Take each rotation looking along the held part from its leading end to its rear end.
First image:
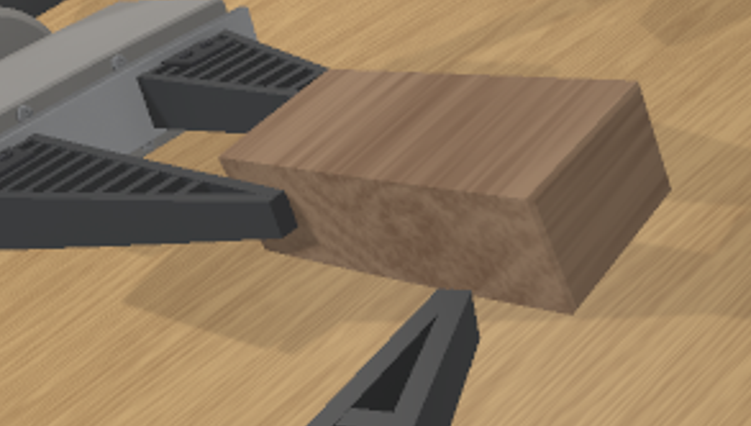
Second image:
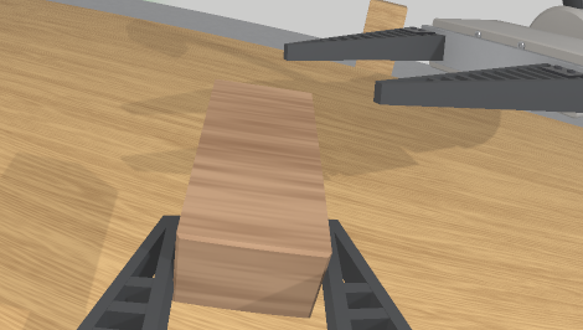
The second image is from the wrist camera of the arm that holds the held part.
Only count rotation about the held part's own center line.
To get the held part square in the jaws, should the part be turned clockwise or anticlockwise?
clockwise
